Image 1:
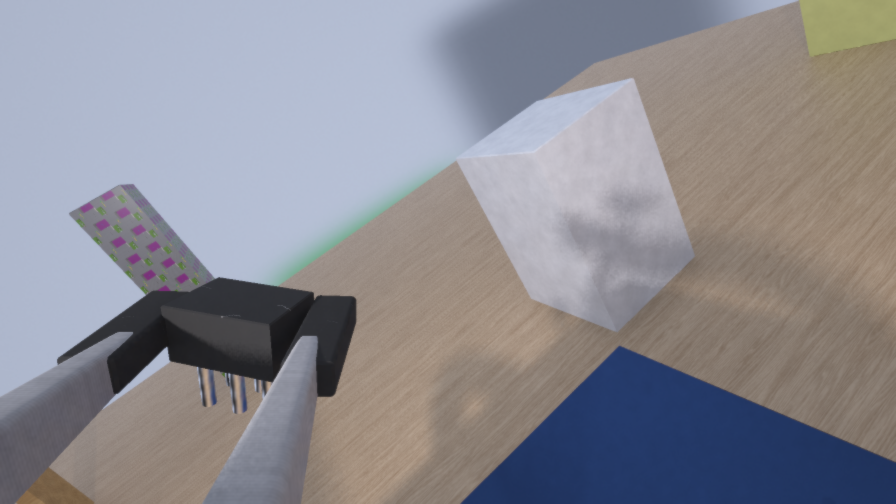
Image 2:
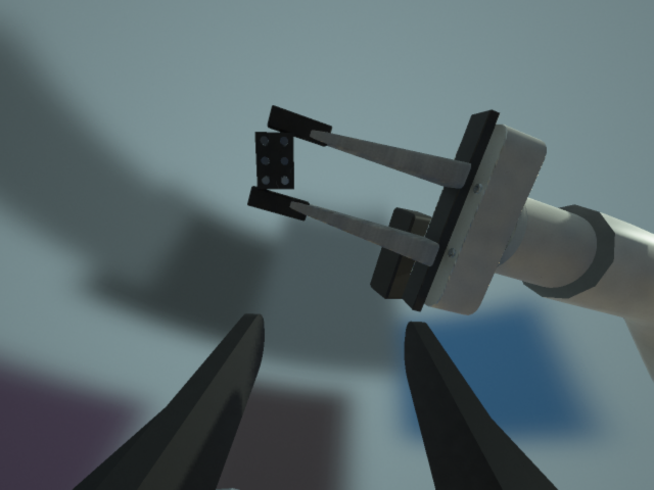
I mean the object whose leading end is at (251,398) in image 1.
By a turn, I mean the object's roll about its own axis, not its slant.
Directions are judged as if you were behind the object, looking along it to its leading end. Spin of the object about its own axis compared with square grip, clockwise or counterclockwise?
clockwise
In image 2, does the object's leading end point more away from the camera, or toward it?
toward
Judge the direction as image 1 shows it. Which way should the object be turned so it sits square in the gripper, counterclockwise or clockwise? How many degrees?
17° counterclockwise
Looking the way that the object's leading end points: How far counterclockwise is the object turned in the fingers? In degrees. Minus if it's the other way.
-17
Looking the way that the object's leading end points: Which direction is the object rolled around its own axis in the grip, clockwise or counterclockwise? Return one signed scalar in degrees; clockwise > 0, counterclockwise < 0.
+17
